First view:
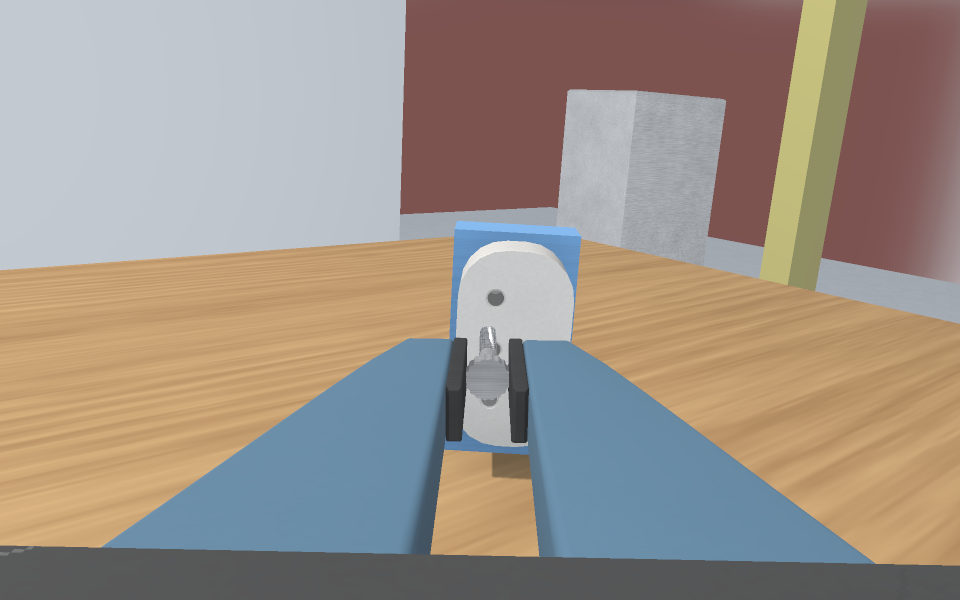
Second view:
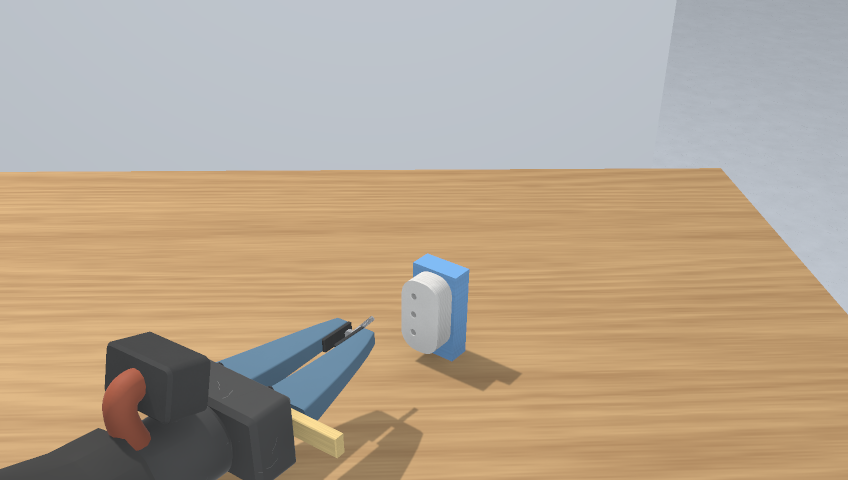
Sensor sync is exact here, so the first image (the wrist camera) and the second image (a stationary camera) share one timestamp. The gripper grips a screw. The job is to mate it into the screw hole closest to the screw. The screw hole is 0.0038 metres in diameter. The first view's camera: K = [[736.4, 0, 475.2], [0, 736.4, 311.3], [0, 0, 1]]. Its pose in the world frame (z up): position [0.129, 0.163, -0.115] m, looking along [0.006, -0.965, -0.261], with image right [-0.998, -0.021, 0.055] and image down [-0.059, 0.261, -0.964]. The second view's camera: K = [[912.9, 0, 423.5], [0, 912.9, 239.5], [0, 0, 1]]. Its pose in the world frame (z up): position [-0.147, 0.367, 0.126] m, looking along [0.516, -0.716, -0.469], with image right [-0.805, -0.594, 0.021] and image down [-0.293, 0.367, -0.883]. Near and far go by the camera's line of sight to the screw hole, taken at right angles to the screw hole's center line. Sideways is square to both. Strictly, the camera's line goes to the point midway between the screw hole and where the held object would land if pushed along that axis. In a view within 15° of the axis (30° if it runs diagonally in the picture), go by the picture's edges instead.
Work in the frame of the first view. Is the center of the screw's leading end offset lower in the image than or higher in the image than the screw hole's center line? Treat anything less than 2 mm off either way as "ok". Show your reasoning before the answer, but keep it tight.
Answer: Tip at (488, 332), screw hole at (495, 298)
Gap along the axis ≈ 35.7 mm
Pushed straight in, it lands at (488, 287)
Its miss has a component of 11.1 px up in the image
Scale that way ≈ 4.23 px/mm
Offset = 11.1 / 4.23 = 2.6 mm
Answer: Higher

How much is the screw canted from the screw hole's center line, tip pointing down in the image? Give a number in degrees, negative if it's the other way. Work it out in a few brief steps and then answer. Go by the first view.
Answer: Tip at (488, 332)
20 mm back along its center line: (487, 379)
If it were straight, that would be at (487, 369)
The difference has a component of 10.7 px down in the image
At about 6.03 px/mm, that's 10.7 / 6.03 = 1.8 mm
Its tail end leans asin(1.8 / 20) = 5° that way, so its tip points up in the image
Answer: -5

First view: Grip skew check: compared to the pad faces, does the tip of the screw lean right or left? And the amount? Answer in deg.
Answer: 0°
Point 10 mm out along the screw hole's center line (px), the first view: (496, 309)
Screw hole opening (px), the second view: (413, 296)
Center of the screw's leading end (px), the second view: (372, 318)
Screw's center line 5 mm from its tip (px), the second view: (366, 322)
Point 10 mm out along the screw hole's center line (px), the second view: (403, 303)
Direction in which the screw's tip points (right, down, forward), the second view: [0.59, -0.45, 0.68]
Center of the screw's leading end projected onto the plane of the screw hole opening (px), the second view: (411, 292)
